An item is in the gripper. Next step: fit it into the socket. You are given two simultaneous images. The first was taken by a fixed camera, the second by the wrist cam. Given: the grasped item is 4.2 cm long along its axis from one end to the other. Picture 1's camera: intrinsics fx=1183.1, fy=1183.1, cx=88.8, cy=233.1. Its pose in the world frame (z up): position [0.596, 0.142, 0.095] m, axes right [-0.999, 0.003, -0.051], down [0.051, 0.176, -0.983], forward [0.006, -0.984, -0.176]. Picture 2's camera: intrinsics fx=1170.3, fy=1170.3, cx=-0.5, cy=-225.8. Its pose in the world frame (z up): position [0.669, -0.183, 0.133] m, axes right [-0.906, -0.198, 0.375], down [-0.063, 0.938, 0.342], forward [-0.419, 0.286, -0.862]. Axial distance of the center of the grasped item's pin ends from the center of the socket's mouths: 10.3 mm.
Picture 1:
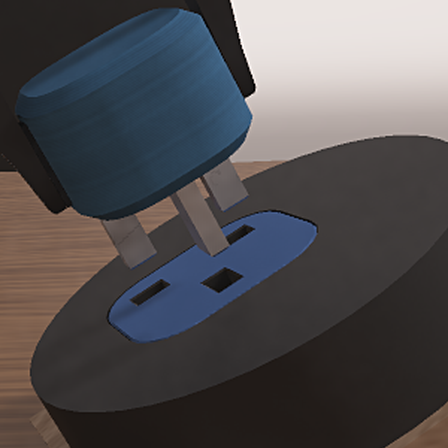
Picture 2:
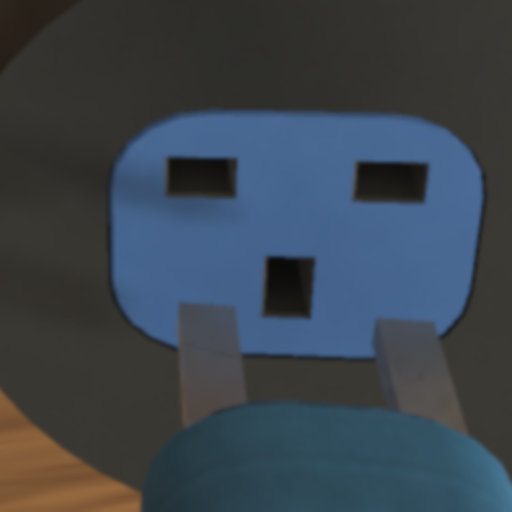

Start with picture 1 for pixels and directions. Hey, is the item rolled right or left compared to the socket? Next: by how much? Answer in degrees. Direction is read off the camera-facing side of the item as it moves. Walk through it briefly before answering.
Across its leading end, its midline runs from (141, 279) to (263, 203)
Matched to the socket, that would run from (142, 280) to (261, 202)
So it's rolled about 3° left
Final answer: left, 3°
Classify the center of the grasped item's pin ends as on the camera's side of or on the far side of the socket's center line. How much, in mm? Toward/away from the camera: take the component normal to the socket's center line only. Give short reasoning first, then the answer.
Picture 1: leading end at (202, 241), socket at (208, 272)
Picture 2: leading end at (294, 381), socket at (290, 241)
Let g be the gap along the axis, d the offset away from picture 1's camera, and s the offset to the right in picture 1
s ≈ 2.1 mm
In picture 1 it looks 5.9 mm out along the axis: 0.94 g + 0.35 d = 5.9
In picture 2 it looks 15.0 mm out along the axis: 0.71 g - 0.65 d + 0.29 s = 15.0
Solving: g = 10.3 mm, d = -10.9 mm
Final answer: camera's side, 10.9 mm
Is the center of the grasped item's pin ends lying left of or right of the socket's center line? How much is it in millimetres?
right, 2.1 mm
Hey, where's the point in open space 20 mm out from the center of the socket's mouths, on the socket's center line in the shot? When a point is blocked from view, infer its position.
(162, 191)
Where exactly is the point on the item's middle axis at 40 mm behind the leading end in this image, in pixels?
(103, 62)
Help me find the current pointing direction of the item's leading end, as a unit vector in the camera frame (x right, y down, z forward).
[0.49, 0.83, 0.27]
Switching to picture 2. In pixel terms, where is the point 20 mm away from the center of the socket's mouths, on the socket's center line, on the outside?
(316, 383)
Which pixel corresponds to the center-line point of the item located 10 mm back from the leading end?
(306, 460)
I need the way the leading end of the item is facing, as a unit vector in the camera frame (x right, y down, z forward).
[0.09, -0.39, 0.92]
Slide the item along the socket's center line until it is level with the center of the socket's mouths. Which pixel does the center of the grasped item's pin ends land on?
(282, 309)
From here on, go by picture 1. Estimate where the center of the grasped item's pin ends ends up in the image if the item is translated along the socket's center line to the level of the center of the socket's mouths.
(226, 284)
